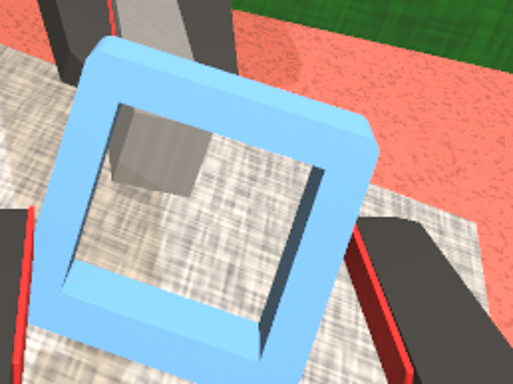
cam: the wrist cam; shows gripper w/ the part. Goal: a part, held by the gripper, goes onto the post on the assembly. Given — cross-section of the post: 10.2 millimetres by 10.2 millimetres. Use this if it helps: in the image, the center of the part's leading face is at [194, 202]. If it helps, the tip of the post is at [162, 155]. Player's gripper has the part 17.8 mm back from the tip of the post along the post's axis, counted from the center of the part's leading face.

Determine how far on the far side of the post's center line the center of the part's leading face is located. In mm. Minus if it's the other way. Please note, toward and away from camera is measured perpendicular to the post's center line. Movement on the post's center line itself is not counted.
-4.8

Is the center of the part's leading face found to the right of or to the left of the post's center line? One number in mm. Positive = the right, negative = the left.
+2.4

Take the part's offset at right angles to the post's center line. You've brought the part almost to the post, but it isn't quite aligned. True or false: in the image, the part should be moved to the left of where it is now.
True

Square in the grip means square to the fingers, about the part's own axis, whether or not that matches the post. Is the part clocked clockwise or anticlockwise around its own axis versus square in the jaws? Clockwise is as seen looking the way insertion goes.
Clockwise

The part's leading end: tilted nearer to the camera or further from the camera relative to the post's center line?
Further

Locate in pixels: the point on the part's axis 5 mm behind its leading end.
[191, 218]

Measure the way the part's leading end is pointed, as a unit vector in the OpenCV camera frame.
[0.16, -0.12, 0.98]

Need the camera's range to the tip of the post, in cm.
14.0 cm

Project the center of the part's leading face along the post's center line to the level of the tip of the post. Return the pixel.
[174, 118]

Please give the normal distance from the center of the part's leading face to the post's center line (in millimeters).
5.4

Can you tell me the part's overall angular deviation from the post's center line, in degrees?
19
